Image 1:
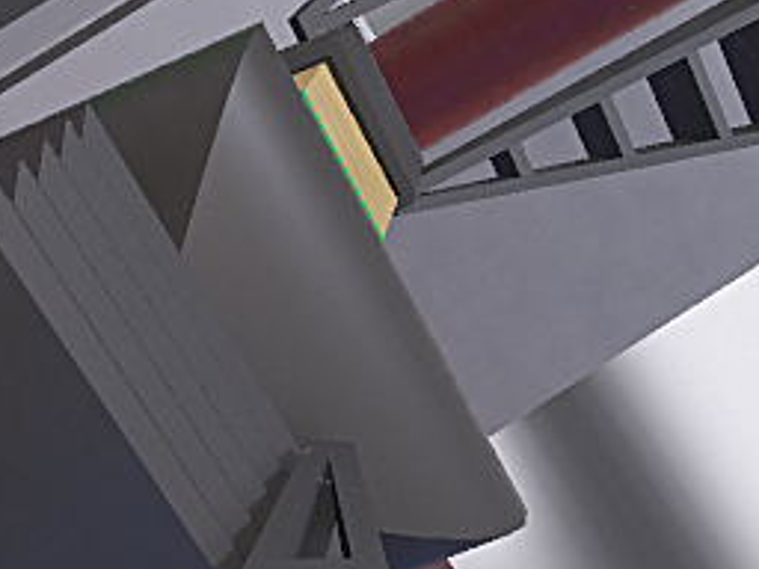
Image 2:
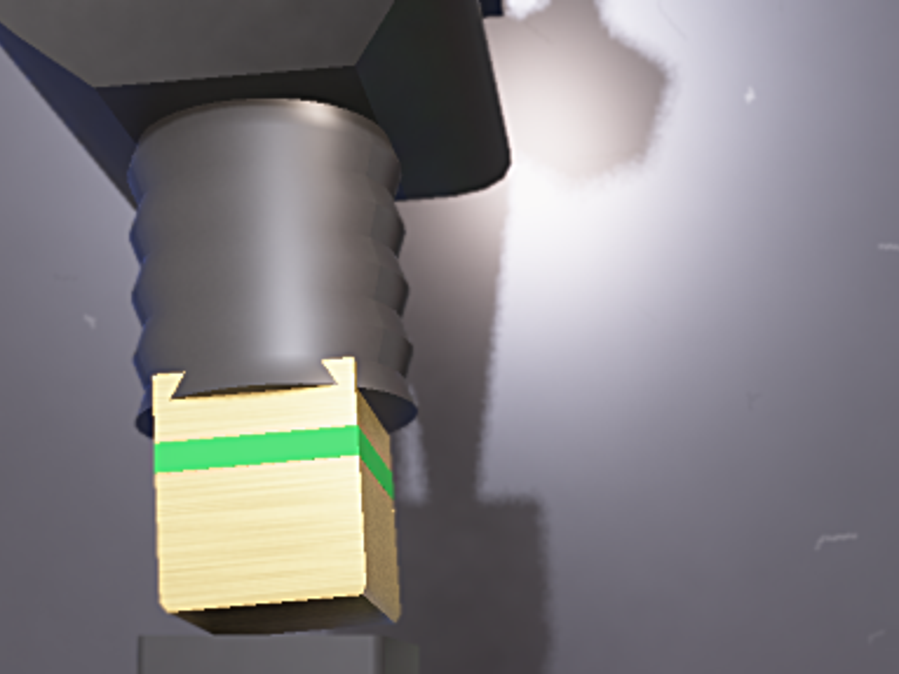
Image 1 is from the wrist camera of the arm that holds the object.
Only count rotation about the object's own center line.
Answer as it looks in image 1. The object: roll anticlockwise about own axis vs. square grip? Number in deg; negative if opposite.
22.6
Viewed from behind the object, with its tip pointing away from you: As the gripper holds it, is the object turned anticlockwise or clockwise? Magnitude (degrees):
22.6° anticlockwise
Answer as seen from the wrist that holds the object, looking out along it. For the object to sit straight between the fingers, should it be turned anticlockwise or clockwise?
Clockwise
